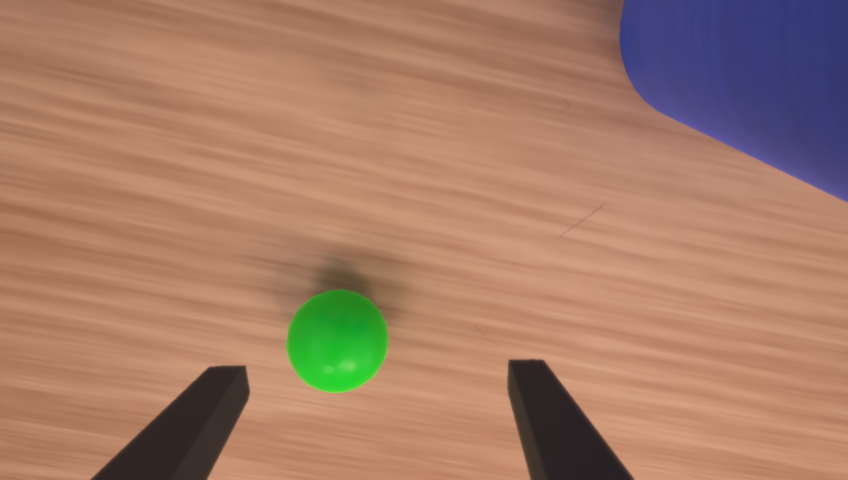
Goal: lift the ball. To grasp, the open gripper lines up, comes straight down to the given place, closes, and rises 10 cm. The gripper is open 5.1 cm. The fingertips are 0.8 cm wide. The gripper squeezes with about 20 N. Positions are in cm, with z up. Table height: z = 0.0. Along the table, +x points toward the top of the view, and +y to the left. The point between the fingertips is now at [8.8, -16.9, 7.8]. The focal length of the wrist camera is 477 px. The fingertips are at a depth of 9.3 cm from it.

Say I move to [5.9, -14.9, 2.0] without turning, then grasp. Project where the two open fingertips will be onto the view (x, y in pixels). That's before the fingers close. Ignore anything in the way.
[258, 347] and [412, 344]

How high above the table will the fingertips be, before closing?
2.0 cm

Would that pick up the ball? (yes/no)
yes

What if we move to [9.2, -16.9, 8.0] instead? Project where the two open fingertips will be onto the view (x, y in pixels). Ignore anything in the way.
[242, 369] and [510, 363]

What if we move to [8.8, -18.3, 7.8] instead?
[320, 378] and [580, 373]
